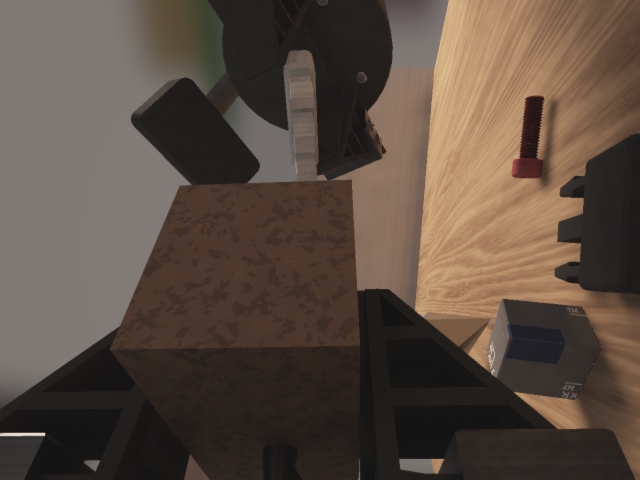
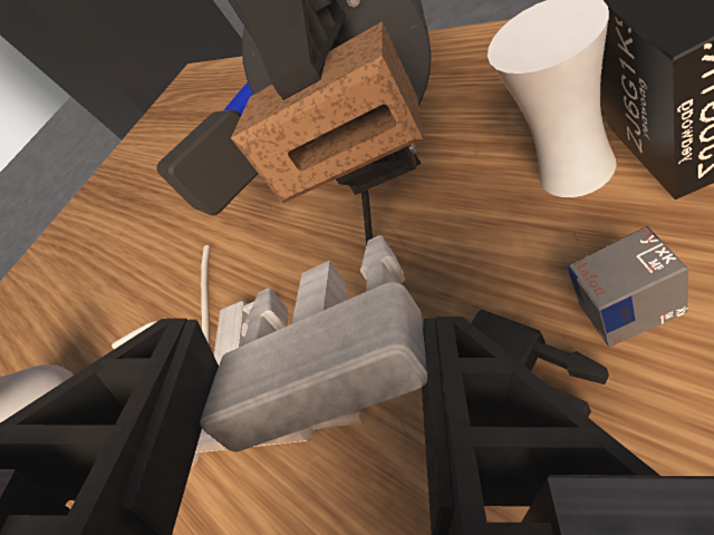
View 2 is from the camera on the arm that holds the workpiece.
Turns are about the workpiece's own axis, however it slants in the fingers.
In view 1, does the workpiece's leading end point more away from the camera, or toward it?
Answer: Toward
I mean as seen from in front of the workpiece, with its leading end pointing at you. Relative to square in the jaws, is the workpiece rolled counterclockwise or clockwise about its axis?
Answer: Clockwise
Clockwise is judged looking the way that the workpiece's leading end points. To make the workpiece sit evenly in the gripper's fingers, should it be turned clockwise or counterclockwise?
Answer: Clockwise
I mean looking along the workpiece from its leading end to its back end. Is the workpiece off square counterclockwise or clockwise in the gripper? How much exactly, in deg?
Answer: 28° clockwise
